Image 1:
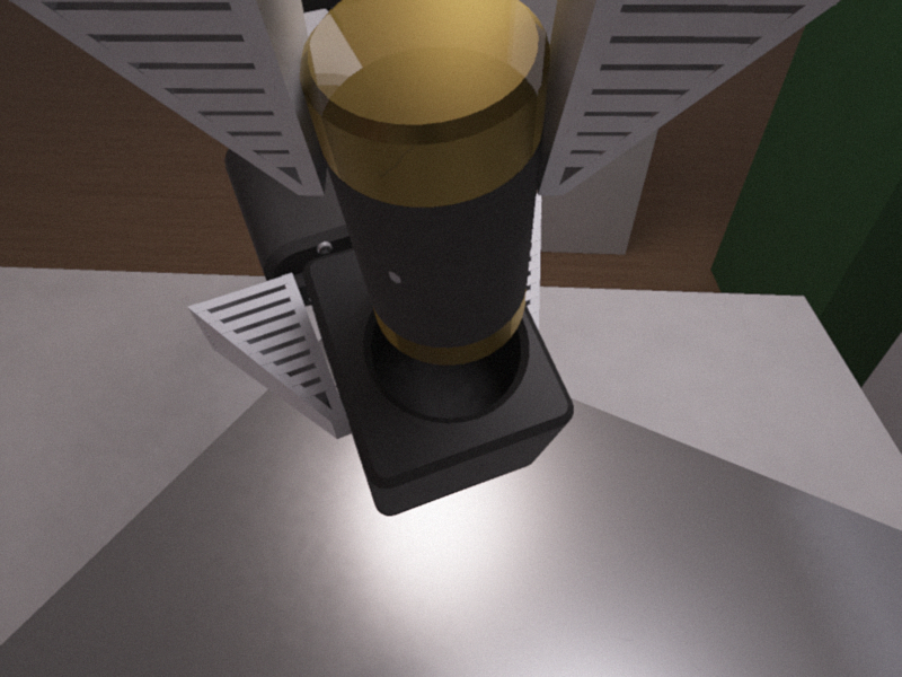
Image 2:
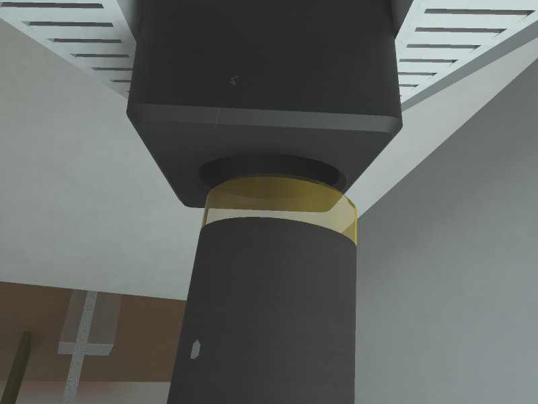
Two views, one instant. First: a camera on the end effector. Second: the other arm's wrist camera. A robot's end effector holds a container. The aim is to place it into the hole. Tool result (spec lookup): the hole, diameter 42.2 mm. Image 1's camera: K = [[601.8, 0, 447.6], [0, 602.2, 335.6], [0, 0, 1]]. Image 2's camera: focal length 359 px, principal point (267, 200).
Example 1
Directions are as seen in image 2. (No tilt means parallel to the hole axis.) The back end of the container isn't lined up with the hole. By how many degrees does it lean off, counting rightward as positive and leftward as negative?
-5°
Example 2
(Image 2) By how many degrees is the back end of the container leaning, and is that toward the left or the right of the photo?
5°, toward the left.
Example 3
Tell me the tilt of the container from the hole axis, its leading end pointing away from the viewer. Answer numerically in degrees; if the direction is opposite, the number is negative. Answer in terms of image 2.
7
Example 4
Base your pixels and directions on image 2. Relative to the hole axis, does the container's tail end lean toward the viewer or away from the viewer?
toward
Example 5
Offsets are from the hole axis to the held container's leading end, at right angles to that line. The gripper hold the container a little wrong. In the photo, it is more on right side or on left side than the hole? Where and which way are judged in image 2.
Right side
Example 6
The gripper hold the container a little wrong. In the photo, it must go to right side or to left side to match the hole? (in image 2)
Left side
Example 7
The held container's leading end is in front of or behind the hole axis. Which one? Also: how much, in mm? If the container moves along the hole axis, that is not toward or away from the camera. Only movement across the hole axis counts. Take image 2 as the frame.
7.8 mm in front
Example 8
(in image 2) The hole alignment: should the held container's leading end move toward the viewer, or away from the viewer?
away
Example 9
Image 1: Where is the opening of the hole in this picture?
(447, 342)
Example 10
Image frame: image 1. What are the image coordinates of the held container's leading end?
(449, 301)
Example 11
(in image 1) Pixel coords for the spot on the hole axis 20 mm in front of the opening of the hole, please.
(452, 309)
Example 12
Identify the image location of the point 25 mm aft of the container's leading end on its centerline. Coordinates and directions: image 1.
(443, 244)
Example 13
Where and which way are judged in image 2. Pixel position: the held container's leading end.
(281, 204)
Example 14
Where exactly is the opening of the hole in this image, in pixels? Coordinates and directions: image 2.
(268, 185)
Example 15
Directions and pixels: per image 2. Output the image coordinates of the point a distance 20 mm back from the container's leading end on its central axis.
(273, 277)
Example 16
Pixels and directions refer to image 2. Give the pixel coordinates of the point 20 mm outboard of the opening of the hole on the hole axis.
(267, 251)
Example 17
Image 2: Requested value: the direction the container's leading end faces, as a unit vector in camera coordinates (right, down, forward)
[0.11, -0.91, 0.39]
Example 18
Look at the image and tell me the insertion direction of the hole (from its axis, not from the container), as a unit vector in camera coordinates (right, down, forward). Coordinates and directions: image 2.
[0.02, -0.96, 0.28]
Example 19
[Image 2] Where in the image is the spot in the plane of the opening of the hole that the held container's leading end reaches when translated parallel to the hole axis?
(281, 176)
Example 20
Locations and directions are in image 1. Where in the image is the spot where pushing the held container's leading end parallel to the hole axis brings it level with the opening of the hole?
(447, 314)
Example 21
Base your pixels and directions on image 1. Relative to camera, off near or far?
Far
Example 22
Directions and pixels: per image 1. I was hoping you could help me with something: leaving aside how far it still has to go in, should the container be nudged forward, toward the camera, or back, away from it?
forward
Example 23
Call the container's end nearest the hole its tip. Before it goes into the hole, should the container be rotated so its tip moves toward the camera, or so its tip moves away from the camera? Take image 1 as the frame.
It should be rotated so its tip moves away from the camera.
